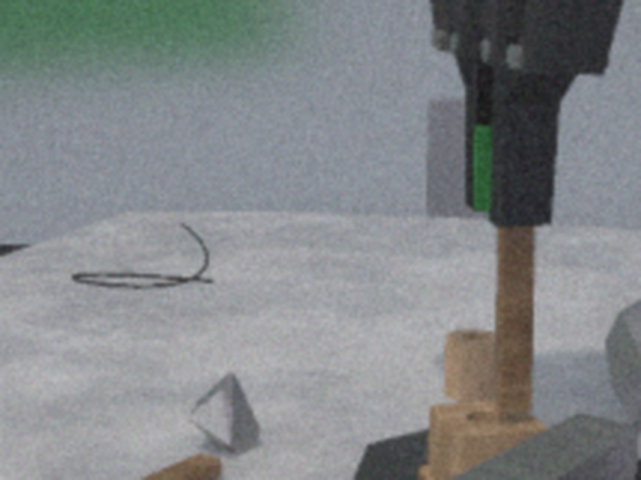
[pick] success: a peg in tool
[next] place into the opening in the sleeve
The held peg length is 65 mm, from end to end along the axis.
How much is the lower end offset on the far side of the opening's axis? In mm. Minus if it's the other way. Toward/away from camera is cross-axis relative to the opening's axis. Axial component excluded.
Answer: -3.5
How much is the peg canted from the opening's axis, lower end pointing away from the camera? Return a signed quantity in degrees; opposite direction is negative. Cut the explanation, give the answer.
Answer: 2
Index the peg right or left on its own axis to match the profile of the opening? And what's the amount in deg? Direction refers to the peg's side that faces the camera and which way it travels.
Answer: Hard to tell from this view: probably between 5 degrees left and 33 degrees right. A closer look or another angle would help.
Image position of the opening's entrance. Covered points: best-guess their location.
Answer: (487, 416)
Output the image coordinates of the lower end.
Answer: (513, 409)
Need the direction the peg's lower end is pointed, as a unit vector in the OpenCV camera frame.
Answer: [0.03, 0.91, 0.41]
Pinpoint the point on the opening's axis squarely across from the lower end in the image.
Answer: (488, 402)
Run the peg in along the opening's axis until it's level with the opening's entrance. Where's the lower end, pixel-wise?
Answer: (512, 422)
